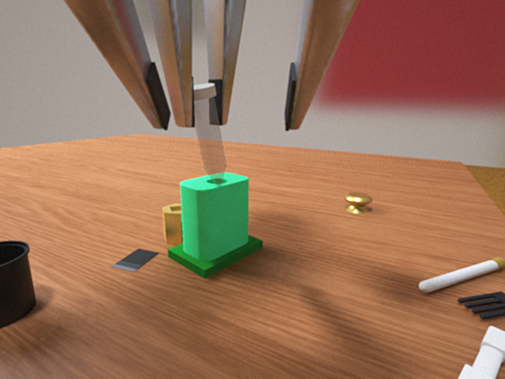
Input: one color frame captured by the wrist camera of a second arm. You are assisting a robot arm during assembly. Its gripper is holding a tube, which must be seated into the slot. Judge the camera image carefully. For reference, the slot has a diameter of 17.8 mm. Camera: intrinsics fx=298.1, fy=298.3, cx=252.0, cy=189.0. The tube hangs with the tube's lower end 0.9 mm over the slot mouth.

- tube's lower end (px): (218, 184)
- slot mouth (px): (217, 181)
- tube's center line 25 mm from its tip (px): (212, 154)
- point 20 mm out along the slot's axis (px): (216, 157)
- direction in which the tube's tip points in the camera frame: [0.12, 0.87, 0.47]
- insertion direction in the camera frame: [-0.02, 0.96, 0.28]
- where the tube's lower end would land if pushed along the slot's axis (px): (218, 185)
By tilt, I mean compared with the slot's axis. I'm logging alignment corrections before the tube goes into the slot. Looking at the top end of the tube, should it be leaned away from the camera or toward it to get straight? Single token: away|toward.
away
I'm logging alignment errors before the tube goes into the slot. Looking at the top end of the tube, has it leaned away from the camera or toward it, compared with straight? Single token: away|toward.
toward
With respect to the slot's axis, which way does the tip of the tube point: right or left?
right
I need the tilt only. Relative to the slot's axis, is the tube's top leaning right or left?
left
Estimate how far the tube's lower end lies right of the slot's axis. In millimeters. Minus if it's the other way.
1.1
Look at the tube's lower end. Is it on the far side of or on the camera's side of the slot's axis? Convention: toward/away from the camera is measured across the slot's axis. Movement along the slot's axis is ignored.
camera's side
